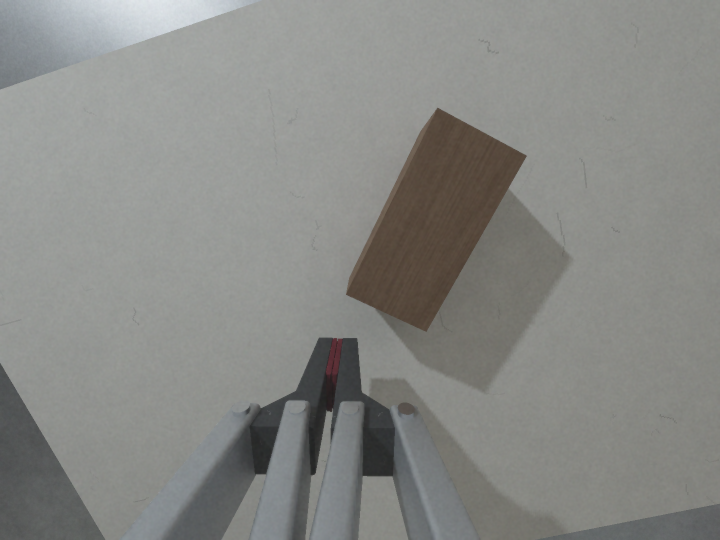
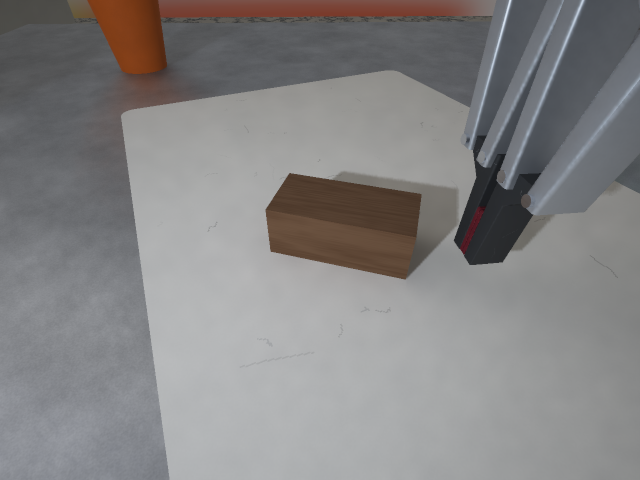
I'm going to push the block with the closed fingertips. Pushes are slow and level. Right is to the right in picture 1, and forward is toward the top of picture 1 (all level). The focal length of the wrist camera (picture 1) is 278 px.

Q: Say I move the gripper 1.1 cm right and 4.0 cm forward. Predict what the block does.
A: It slides, and turns clockwise by about 15° (seen from above).
